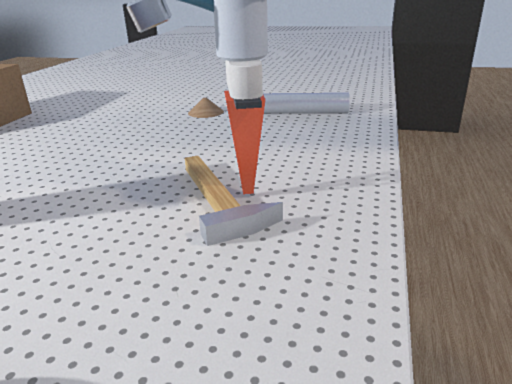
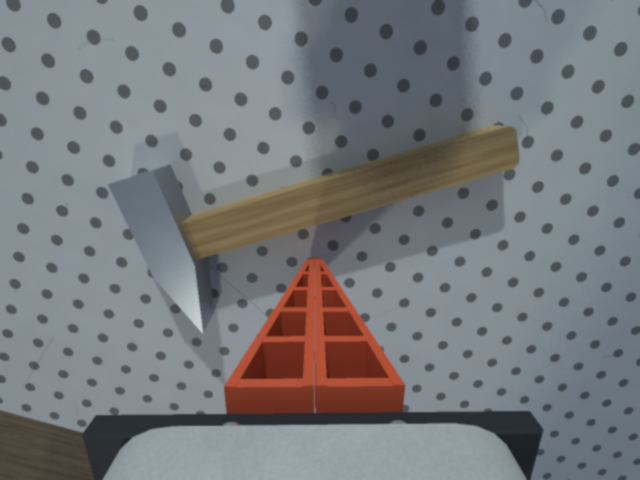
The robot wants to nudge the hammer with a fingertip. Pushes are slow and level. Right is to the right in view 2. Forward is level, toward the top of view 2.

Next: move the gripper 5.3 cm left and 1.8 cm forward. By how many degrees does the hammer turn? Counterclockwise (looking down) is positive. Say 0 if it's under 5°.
18

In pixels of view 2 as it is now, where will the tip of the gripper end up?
[205, 234]
